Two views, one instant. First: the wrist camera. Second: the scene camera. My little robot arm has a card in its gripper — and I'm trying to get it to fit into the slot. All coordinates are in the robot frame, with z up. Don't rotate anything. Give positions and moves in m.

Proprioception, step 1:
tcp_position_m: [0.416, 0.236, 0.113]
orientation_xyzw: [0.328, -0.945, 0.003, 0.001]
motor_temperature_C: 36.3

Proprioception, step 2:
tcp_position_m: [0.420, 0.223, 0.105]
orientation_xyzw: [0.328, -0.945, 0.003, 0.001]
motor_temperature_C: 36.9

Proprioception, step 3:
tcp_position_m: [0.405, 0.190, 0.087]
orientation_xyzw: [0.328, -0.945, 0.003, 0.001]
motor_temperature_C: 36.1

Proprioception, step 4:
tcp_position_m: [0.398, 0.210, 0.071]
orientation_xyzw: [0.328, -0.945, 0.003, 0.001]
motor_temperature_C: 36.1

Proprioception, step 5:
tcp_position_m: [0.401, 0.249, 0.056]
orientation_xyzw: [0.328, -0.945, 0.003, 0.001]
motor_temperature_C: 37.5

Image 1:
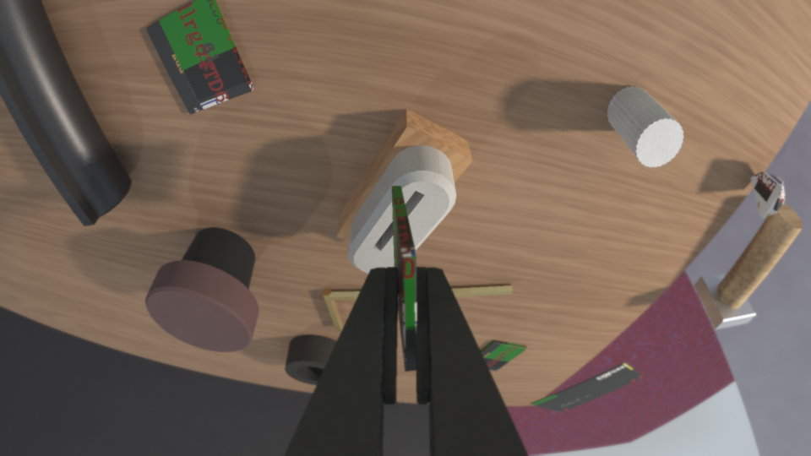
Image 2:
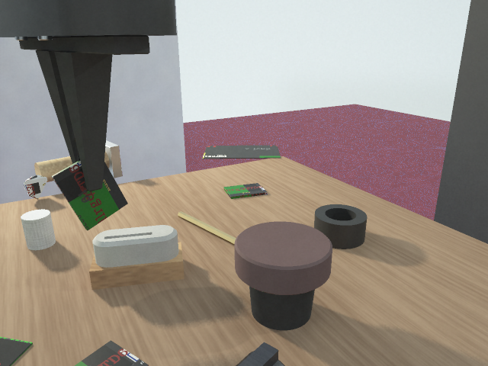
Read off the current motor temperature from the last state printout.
37.5 C

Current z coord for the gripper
0.056 m

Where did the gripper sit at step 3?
[0.405, 0.190, 0.087]

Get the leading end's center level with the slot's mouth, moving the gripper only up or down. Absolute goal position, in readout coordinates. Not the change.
[0.401, 0.249, 0.042]
